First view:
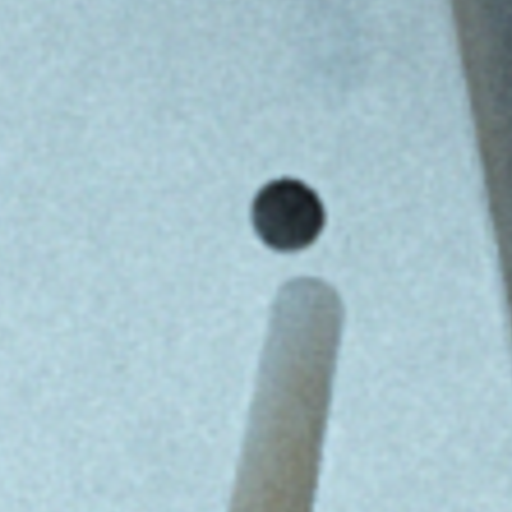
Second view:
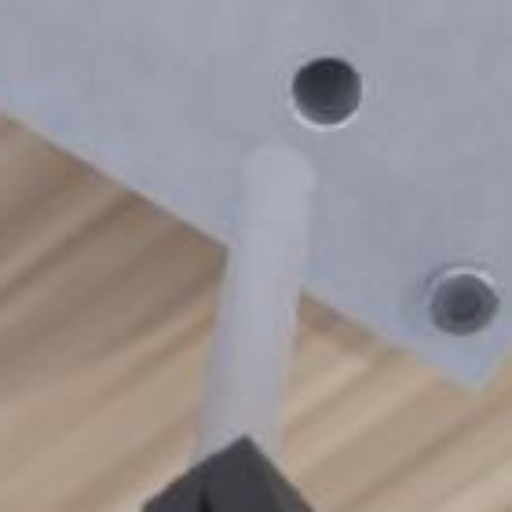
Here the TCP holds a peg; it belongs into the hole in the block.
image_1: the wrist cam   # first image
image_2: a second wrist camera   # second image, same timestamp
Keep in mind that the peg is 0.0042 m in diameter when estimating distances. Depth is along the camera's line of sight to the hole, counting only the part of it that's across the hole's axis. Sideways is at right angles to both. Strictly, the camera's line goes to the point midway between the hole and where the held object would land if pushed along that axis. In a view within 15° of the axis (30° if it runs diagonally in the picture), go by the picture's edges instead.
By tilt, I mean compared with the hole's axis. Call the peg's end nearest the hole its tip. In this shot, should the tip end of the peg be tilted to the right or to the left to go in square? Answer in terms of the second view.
It should be tilted to the left.

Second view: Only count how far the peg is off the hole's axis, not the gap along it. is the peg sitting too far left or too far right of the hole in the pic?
too far left

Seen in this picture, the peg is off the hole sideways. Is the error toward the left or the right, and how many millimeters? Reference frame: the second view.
Toward the left, 3.8 mm

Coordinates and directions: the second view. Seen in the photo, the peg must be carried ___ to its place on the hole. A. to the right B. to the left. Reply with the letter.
A
